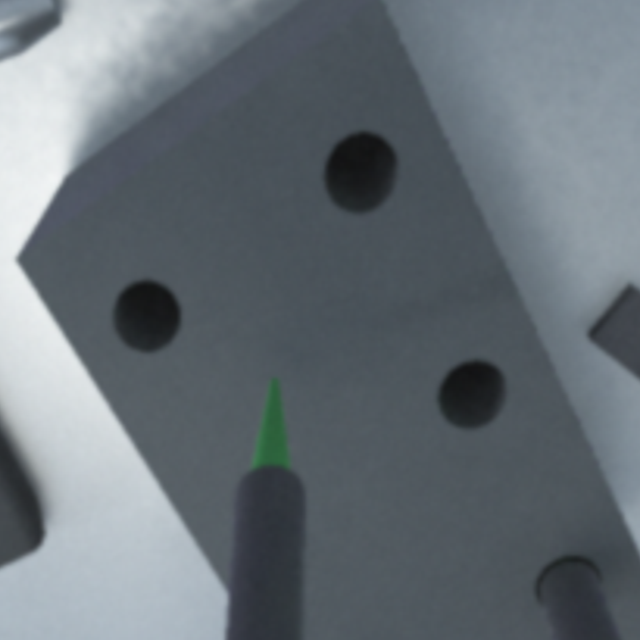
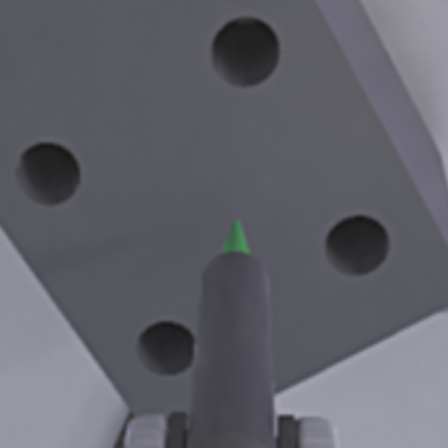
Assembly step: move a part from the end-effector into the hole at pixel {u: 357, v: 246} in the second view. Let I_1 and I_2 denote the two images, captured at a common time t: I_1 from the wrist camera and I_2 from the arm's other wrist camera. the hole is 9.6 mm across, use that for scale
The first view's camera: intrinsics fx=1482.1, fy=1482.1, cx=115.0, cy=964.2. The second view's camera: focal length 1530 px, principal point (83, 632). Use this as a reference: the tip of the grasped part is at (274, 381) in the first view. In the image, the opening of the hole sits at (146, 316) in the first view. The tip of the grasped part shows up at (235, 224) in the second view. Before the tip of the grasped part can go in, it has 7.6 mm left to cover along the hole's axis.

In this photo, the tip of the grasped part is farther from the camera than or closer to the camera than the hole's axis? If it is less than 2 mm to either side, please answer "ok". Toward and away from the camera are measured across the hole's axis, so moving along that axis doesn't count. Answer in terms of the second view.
closer
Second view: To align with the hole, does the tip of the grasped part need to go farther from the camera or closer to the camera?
farther
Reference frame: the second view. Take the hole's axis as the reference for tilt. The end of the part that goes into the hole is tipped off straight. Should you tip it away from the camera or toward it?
toward
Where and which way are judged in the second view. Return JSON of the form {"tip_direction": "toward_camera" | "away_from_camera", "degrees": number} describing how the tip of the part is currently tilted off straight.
{"tip_direction": "away_from_camera", "degrees": 9}
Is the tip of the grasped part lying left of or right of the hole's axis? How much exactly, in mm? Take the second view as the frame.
left, 17.3 mm
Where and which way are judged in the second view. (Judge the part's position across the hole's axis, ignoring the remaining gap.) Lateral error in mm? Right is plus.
-17.3 mm
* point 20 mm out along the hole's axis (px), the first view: (134, 359)
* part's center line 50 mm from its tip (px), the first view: (266, 588)
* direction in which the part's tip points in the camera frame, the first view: [0.09, -0.74, 0.67]
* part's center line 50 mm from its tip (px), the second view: (233, 334)
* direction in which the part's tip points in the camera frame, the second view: [0.09, -0.48, 0.87]
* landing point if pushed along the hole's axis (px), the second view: (236, 203)
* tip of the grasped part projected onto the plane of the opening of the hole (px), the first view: (275, 364)
